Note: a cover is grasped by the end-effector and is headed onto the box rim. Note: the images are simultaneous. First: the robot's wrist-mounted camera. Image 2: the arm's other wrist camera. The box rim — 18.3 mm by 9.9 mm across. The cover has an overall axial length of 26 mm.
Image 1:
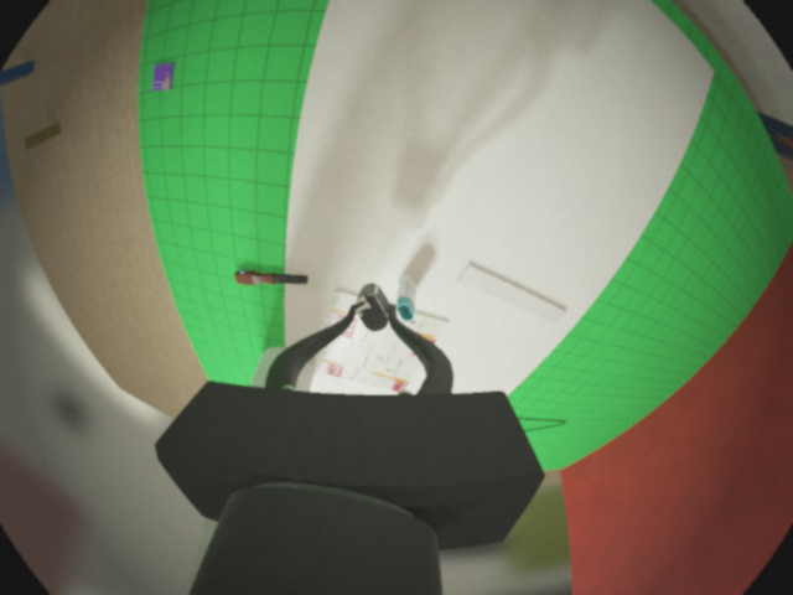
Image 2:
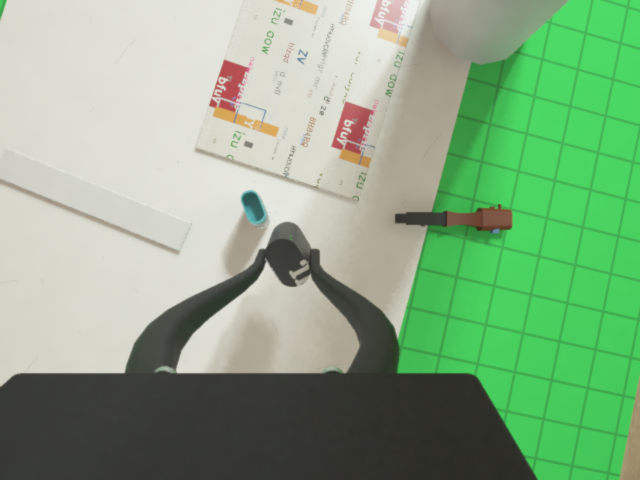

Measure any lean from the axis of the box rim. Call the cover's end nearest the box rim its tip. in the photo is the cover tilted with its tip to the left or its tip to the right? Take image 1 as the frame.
left
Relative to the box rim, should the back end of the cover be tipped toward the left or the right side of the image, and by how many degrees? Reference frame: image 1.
Toward the left side, 2 degrees
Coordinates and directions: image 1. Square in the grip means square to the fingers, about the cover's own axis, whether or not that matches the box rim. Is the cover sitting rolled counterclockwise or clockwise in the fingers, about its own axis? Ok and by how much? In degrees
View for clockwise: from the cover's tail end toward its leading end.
Counterclockwise, 29°
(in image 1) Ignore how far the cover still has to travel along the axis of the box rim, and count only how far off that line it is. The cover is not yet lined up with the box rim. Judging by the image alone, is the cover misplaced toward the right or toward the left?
Toward the left
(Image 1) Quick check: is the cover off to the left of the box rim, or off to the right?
It's off to the left.
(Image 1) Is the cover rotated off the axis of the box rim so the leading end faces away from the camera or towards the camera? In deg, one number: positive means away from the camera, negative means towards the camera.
21
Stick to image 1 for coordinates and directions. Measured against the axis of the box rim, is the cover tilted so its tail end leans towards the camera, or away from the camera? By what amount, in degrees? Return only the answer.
Towards, 21°
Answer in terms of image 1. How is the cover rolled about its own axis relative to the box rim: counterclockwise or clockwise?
Counterclockwise
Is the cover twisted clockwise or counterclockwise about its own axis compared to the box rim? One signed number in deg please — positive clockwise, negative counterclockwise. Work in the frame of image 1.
-8
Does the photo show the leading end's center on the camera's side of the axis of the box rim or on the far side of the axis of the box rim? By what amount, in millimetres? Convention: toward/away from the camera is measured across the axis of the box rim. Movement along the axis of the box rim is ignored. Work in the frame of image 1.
Camera's side, 17.0 mm
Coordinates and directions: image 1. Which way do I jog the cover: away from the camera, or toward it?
away
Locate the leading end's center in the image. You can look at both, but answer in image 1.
(374, 299)
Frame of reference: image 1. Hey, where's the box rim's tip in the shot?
(405, 313)
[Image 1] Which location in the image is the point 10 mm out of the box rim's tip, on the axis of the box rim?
(404, 322)
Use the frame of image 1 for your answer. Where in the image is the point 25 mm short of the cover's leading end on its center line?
(371, 313)
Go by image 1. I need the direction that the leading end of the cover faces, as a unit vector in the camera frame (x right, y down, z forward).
[0.00, -0.33, 0.94]
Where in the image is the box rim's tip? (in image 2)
(253, 206)
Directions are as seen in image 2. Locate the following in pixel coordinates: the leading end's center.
(291, 243)
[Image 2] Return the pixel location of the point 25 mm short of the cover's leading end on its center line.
(287, 262)
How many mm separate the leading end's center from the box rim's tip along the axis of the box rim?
8.8 mm
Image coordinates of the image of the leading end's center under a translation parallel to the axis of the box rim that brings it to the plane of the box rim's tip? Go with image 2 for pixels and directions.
(291, 243)
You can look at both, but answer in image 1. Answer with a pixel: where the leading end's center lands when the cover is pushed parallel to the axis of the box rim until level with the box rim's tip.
(376, 291)
